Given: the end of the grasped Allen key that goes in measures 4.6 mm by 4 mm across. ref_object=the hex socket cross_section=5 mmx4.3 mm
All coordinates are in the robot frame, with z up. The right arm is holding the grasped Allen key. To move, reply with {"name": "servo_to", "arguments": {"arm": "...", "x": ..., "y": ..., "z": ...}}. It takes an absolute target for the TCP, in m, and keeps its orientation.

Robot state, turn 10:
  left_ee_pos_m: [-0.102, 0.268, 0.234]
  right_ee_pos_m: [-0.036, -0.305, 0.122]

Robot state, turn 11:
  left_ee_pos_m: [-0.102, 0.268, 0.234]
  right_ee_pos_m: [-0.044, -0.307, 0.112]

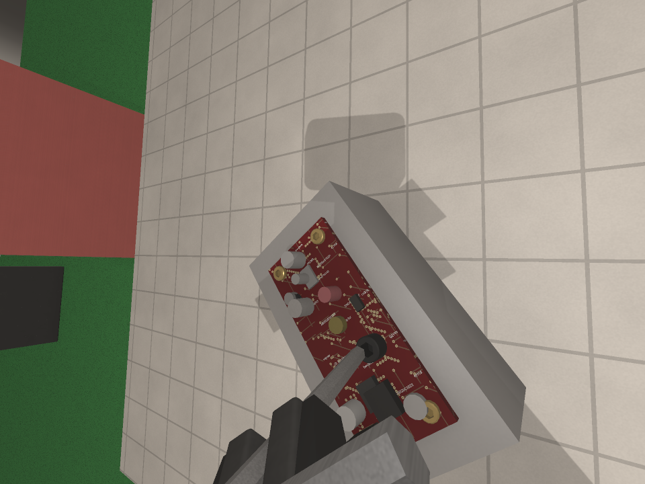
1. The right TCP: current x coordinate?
-0.044
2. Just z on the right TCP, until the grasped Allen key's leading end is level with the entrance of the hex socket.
{"name": "servo_to", "arguments": {"arm": "right", "x": -0.044, "y": -0.307, "z": 0.105}}
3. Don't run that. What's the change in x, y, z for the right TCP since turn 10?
[-0.008, -0.002, -0.010]
